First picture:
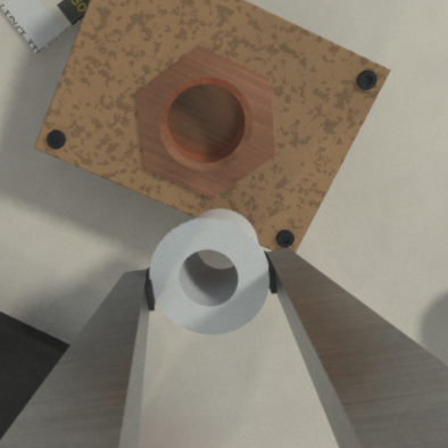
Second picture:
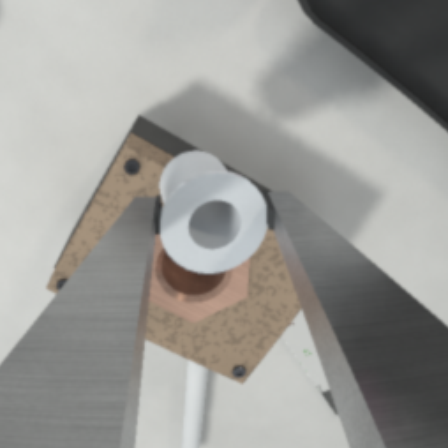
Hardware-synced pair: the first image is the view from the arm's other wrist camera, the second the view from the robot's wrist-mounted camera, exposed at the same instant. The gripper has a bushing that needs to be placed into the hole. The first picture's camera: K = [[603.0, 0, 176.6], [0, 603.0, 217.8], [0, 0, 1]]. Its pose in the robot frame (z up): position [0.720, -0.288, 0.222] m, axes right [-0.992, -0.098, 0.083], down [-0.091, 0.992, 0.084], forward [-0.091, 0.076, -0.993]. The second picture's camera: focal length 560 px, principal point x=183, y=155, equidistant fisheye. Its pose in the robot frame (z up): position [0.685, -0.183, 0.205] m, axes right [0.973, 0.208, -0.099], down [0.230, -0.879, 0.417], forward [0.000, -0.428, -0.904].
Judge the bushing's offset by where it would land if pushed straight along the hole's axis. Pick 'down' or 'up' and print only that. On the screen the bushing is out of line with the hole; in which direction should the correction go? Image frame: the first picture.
up
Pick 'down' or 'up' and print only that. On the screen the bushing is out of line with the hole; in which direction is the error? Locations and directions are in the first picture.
down
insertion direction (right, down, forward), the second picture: [0.00, -0.26, 0.97]
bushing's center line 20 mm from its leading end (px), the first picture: x=213, y=264
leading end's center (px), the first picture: x=220, y=245
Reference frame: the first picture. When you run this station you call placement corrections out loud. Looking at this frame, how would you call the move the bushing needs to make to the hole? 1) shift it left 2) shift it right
1
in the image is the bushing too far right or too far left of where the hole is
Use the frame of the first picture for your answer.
too far right
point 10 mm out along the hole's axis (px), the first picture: x=207, y=129
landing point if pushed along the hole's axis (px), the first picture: x=218, y=236
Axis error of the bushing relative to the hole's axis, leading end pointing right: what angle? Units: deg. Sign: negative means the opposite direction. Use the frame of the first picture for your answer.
10
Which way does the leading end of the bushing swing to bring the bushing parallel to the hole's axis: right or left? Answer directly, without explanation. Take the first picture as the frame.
left
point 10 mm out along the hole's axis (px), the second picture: x=194, y=282
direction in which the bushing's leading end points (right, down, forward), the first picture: [0.17, -0.22, 0.96]
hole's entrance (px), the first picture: x=206, y=124
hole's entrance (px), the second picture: x=194, y=269
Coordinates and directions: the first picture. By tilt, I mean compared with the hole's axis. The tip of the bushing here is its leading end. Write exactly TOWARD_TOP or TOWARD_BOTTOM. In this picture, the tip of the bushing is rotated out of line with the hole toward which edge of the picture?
TOWARD_BOTTOM
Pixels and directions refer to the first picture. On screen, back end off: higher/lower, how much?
Higher, 2°
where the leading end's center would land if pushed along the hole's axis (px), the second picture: x=193, y=176
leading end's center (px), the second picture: x=194, y=184
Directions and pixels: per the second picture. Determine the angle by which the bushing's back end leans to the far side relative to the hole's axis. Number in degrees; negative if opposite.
4
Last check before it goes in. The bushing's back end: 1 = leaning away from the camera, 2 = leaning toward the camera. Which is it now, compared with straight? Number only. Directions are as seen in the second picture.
1
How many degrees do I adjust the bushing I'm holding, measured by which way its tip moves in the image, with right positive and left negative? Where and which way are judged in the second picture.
9°
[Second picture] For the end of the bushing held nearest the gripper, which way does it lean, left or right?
right
